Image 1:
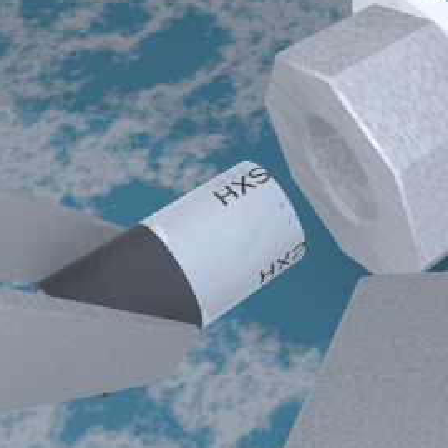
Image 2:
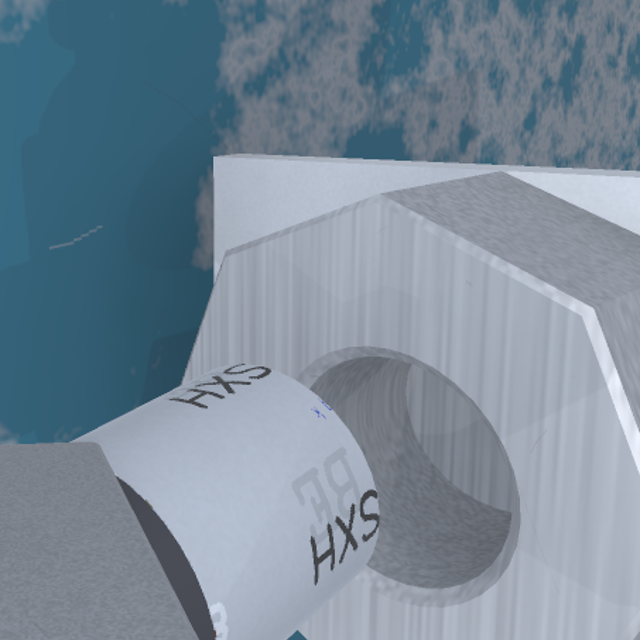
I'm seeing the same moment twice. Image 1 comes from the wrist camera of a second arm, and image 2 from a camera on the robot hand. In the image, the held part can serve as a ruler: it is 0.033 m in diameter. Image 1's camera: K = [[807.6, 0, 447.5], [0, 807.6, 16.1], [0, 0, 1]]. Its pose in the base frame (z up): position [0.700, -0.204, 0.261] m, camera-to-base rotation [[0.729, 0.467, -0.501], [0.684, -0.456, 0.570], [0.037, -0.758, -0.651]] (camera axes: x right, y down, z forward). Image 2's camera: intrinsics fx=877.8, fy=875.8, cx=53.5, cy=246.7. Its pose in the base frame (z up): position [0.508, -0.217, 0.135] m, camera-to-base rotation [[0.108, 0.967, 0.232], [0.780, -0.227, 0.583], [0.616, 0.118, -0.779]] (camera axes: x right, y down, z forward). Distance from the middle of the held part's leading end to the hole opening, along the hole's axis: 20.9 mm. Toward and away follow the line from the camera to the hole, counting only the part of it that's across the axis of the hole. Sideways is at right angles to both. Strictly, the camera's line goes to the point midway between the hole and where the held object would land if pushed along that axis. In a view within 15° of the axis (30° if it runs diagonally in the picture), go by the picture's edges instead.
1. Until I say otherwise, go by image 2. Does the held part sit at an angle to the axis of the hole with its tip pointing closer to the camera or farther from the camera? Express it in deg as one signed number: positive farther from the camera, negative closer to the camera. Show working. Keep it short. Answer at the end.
Tip at (268, 476)
20 mm back along its center line: (176, 539)
If it were straight, that would be at (166, 523)
The difference has a component of 1.5 px closer to the camera
At about 5.0 px/mm, that's 1.5 / 5.0 = 0.3 mm
Its back end leans asin(0.3 / 20) = 1° that way, so its tip points farther from the camera
So: 1
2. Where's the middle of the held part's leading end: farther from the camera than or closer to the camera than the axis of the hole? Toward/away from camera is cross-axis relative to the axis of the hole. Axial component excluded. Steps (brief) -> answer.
Image 2: tip at (268, 476), hole at (385, 475)
Image 1: tip at (270, 209), hole at (337, 172)
Let g be the gap along the axis, d the offset away from image 2's camera, and s the offset downward in image 2
s ≈ -6.9 mm
In image 2 it looks 13.6 mm out along the axis: 0.62 g + 0.78 d + 0.03 s = 13.6
In image 1 it looks 22.0 mm out along the axis: 0.94 g + 0.1 d - 0.32 s = 22.0
Solving: g = 20.9 mm, d = 1.1 mm
So: farther
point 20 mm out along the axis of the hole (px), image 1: (280, 208)
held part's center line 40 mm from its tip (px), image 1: (145, 291)
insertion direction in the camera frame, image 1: [0.75, -0.41, 0.52]
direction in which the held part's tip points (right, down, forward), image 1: [0.69, -0.39, 0.61]
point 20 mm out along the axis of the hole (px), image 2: (302, 518)
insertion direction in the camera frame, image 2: [0.79, -0.14, 0.60]
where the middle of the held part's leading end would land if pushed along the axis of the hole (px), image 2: (355, 435)
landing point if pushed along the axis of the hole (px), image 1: (329, 173)
